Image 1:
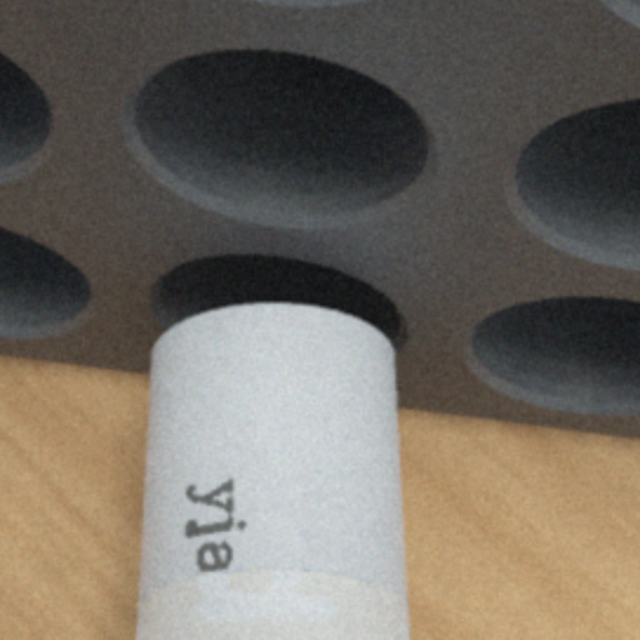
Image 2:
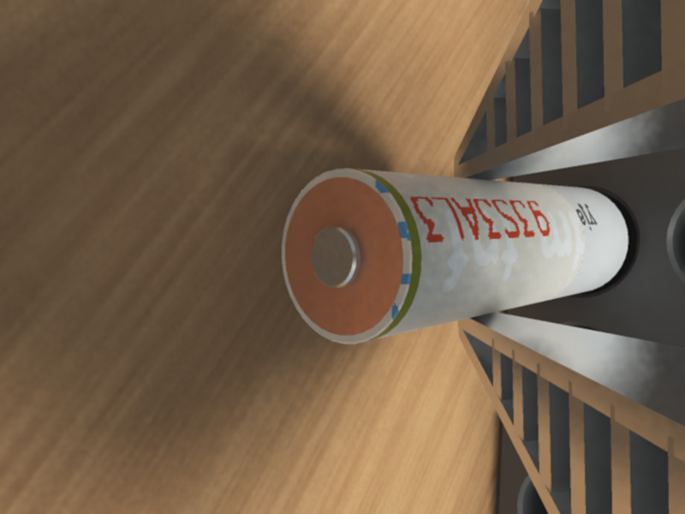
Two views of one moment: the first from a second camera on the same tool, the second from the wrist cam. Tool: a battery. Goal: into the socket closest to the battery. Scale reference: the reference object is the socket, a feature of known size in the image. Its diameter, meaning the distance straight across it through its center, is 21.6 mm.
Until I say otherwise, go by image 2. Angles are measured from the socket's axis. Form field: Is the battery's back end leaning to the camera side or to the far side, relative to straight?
The back end leans 3° to the camera side.

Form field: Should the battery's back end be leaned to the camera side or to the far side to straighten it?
The back end should be leaned 3° to the far side.

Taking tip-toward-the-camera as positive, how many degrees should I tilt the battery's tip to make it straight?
3 degrees

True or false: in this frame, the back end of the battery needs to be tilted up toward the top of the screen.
True
